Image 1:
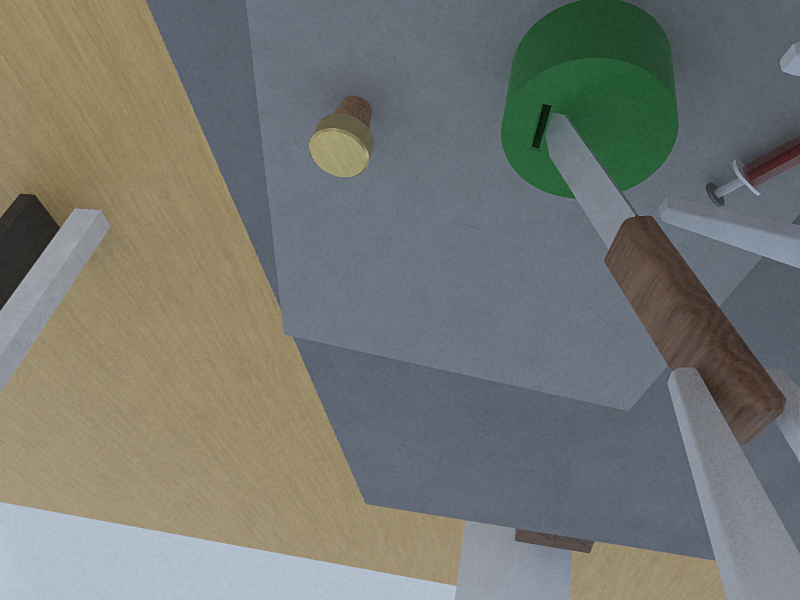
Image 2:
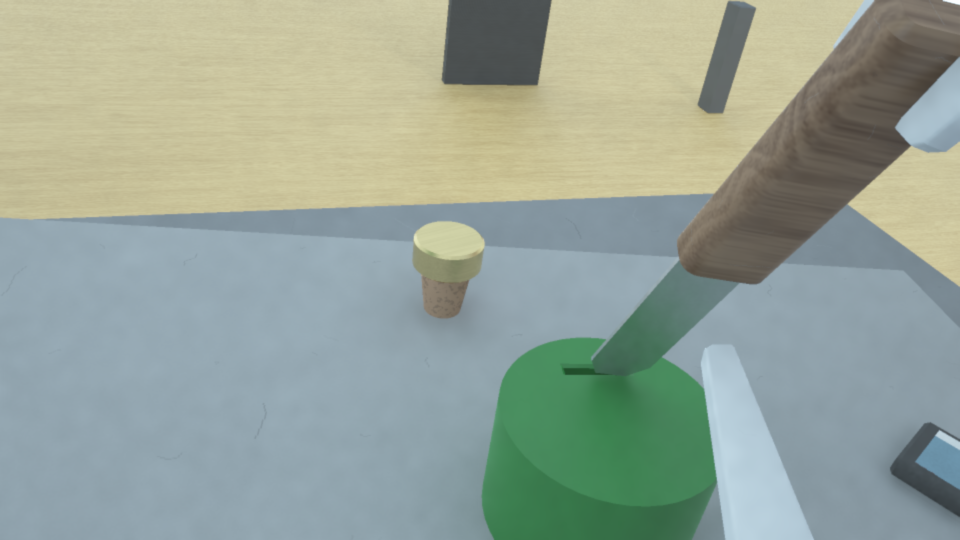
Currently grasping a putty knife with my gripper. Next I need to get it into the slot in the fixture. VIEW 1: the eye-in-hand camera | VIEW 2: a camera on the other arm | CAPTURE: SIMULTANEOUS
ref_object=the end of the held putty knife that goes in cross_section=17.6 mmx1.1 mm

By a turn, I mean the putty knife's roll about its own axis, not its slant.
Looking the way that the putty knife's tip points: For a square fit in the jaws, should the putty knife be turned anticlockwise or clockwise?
Anticlockwise
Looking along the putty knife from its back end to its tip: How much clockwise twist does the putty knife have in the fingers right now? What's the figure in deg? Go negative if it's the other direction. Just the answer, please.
7
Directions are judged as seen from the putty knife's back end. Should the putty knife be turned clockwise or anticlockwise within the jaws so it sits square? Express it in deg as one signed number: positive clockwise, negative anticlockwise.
-7
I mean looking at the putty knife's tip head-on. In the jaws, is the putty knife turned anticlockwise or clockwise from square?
Anticlockwise
